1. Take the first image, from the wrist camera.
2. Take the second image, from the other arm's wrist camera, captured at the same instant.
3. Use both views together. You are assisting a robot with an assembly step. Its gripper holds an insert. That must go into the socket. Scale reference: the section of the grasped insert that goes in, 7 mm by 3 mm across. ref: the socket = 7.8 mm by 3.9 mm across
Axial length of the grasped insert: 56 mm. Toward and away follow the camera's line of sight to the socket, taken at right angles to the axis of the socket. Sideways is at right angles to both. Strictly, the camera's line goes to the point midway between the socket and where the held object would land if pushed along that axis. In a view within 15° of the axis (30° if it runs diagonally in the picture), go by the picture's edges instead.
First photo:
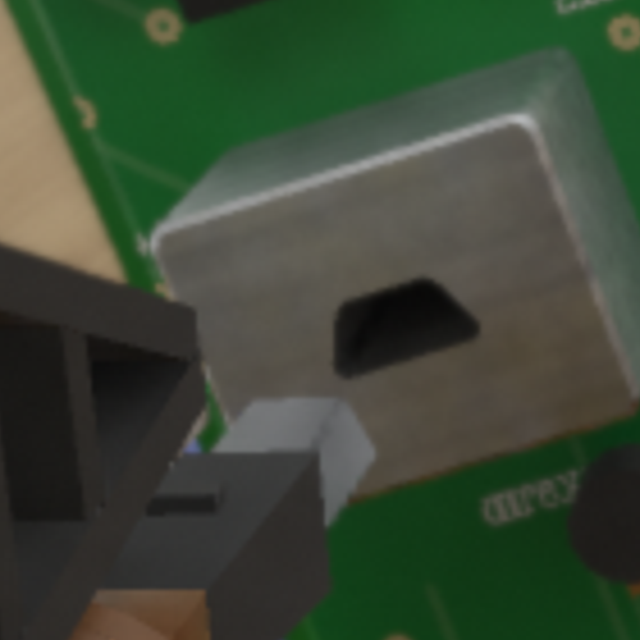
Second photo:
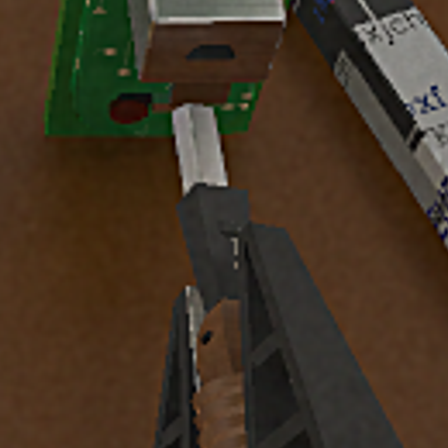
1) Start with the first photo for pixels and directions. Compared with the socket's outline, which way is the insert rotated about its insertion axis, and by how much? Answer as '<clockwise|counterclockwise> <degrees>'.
clockwise 17
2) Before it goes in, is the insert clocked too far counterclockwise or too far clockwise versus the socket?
clockwise
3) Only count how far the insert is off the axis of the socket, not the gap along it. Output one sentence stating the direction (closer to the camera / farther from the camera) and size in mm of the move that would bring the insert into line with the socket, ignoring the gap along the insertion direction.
Move it 3.6 mm closer to the camera.
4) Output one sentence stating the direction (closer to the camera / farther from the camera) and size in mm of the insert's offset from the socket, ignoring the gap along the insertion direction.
The insert is 3.6 mm farther from the camera.
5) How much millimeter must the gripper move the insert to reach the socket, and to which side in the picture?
1.3 mm to the right
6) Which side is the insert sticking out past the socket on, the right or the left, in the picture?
left
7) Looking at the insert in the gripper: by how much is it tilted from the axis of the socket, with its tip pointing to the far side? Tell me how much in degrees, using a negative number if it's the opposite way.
+1
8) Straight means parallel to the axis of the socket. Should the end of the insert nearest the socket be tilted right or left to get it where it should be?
left
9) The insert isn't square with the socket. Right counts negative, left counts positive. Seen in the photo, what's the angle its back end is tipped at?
2°
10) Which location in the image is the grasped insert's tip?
[301, 427]
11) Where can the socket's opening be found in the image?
[397, 324]
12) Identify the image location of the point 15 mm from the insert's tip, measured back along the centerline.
[230, 522]
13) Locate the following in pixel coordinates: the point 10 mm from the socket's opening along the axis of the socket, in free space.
[361, 384]
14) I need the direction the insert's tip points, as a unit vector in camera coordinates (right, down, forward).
[-0.03, -0.33, 0.94]
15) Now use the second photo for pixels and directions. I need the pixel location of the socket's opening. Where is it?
[211, 52]
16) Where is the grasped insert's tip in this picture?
[195, 111]
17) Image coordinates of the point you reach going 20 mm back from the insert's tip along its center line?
[217, 229]
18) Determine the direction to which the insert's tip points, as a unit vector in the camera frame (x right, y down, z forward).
[-0.07, -0.72, 0.69]
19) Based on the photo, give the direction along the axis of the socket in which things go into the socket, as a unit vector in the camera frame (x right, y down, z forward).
[-0.07, -0.75, 0.66]
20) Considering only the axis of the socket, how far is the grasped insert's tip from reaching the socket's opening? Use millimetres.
9.6 mm
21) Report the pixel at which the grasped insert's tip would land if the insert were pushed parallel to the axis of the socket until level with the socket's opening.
[186, 57]
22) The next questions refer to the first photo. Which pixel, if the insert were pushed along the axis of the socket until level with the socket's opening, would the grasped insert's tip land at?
[338, 368]
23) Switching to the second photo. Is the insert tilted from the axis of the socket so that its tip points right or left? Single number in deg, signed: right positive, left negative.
-1
